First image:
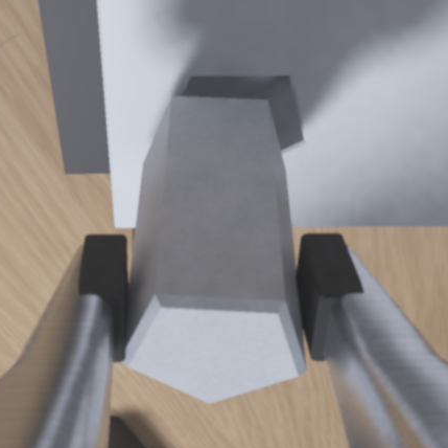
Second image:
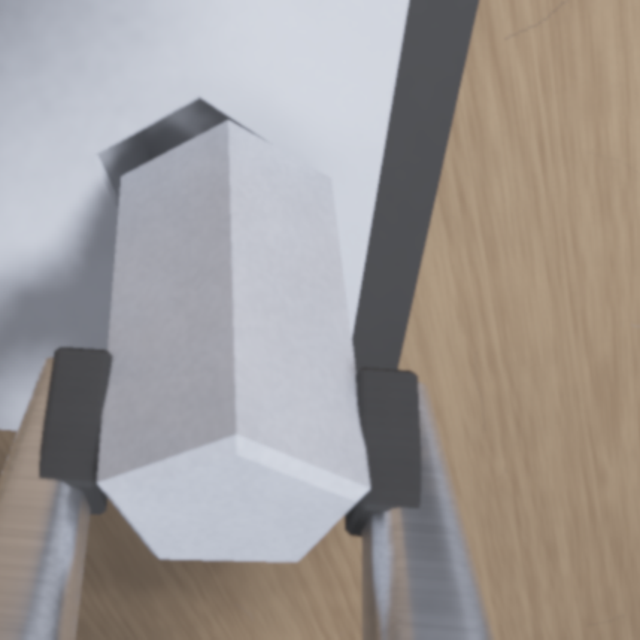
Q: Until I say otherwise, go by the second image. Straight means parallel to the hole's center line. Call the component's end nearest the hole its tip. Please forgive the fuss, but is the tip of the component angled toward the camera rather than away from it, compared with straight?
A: Yes
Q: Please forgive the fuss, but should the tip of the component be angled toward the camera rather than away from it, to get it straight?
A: No
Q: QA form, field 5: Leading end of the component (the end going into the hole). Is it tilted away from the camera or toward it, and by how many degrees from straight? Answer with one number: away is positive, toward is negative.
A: -6°
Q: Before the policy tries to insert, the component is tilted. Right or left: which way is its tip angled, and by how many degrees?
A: Left, 4 degrees
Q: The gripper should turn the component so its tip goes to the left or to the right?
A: So the tip goes to the right.
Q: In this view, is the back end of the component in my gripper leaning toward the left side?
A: No
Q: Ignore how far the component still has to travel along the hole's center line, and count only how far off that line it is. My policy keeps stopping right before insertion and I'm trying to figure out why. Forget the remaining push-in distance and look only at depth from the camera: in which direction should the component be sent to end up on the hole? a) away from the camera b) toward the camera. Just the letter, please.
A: a
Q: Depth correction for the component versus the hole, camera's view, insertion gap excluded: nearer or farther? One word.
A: farther
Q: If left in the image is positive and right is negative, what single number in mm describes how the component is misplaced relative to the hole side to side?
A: -3.7 mm
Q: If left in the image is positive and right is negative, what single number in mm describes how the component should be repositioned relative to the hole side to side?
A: +3.7 mm
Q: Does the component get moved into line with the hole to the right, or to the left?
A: left
